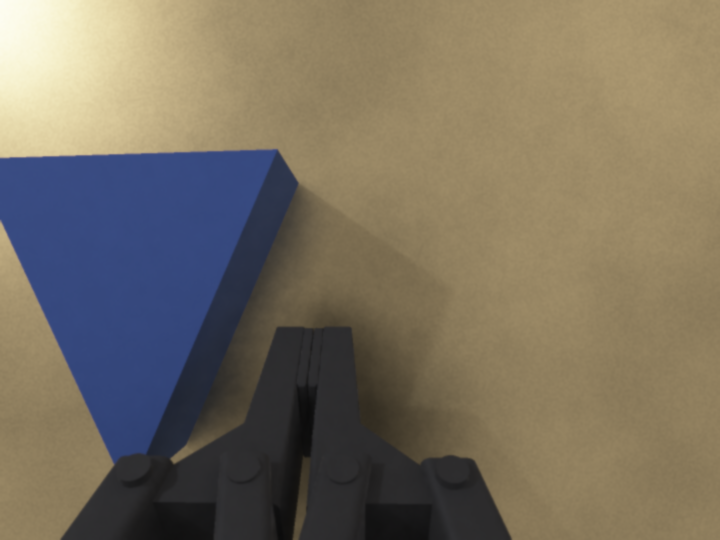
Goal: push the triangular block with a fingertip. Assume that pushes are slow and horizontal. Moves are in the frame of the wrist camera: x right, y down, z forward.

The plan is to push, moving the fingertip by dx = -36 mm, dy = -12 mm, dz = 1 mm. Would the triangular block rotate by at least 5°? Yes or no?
Yes

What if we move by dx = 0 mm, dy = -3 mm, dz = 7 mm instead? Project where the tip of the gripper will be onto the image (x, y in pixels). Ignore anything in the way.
(319, 343)

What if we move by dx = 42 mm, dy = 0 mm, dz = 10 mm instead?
(509, 356)
